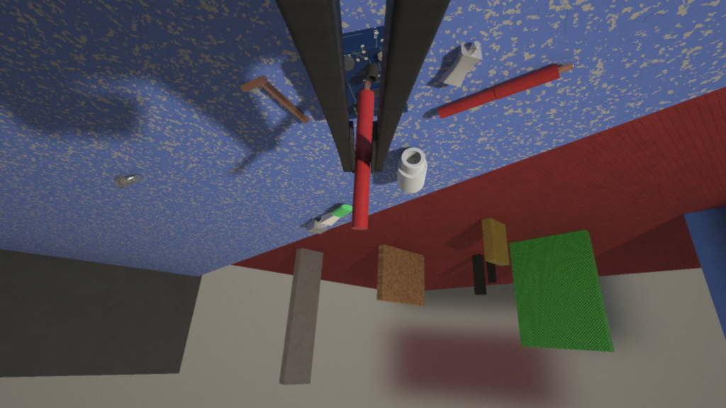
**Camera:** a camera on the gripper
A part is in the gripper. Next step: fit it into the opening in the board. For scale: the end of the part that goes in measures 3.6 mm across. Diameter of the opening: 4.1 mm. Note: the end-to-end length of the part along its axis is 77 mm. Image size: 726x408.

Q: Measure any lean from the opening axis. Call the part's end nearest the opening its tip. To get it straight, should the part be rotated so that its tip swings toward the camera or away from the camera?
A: Away from the camera

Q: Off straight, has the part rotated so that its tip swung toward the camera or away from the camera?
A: Toward the camera

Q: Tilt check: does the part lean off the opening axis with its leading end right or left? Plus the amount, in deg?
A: 0 degrees

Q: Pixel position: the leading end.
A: [367, 82]

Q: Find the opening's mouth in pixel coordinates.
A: [371, 79]

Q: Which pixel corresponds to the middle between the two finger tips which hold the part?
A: [362, 164]

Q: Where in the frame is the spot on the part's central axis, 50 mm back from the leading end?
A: [362, 173]

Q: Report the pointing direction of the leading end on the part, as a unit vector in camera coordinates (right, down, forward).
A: [0.05, -0.97, 0.25]

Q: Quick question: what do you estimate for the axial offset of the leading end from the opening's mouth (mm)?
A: 2.5 mm

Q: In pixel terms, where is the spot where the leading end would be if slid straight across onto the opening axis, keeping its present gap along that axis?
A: [371, 82]

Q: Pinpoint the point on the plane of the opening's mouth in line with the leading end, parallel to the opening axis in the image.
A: [367, 78]
